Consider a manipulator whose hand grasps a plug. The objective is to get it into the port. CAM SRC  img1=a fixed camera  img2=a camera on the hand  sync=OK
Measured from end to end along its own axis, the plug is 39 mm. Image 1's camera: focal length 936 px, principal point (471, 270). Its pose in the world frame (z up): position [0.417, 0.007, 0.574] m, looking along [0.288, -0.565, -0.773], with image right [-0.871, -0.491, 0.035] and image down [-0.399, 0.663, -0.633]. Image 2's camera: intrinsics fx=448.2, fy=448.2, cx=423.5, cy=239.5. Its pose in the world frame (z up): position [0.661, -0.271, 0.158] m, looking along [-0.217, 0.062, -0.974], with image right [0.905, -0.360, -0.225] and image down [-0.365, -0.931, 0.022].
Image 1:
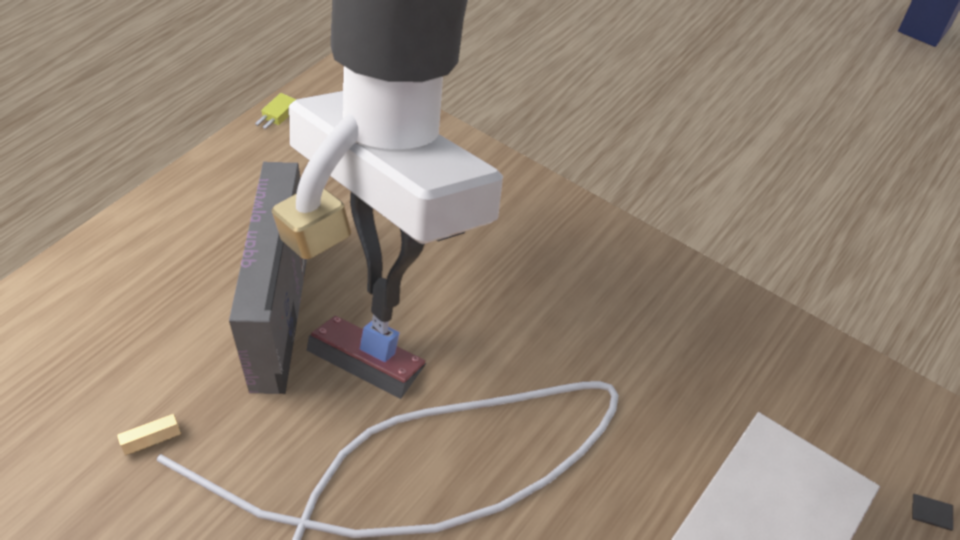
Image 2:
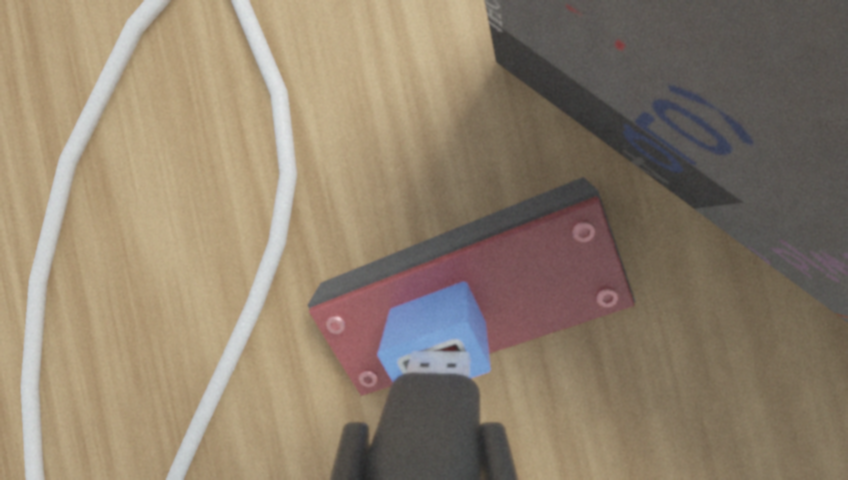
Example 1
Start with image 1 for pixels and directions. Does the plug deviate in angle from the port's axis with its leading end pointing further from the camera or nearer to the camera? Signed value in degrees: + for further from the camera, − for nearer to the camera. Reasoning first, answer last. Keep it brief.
If it were straight, the plug would be seen about 55° from end-on
It's seen about 48° from end-on
Its back end leans 55 - 48 = 7° nearer to the camera, so its leading end points further from the camera
Answer: 7
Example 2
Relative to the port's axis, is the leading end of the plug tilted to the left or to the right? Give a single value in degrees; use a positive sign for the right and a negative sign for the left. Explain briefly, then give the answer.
Leading end at (379, 328)
30 mm back along its center line: (383, 293)
If it were straight, that would be at (387, 291)
The difference has a component of 3.0 px to the left
At about 1.55 px/mm, that's 3.0 / 1.55 = 1.9 mm
Its back end leans asin(1.9 / 30) = 4° that way, so its leading end points to the right
Answer: 4
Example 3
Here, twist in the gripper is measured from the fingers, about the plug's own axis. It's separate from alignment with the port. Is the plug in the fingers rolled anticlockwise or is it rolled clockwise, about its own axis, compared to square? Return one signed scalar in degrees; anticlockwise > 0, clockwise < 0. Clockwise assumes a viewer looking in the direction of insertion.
3
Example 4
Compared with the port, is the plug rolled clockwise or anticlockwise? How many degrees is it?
21 deg clockwise
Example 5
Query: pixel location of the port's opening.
(381, 330)
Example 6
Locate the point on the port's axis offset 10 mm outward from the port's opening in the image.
(384, 318)
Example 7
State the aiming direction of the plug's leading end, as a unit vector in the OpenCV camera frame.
[-0.15, 0.78, 0.61]
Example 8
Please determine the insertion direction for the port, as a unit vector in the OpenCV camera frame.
[-0.22, 0.84, 0.50]
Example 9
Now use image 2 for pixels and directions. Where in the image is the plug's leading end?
(440, 360)
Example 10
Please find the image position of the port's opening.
(433, 361)
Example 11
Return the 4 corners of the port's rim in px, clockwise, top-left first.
(401, 361), (456, 342), (466, 362), (412, 380)
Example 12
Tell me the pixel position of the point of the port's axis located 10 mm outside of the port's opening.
(431, 394)
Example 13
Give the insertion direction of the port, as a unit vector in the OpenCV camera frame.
[0.07, -0.37, 0.93]
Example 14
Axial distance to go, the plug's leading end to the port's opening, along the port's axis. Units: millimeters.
0.7 mm
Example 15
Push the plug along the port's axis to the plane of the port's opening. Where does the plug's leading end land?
(441, 358)
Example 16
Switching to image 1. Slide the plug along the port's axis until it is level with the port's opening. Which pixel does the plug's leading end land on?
(379, 329)
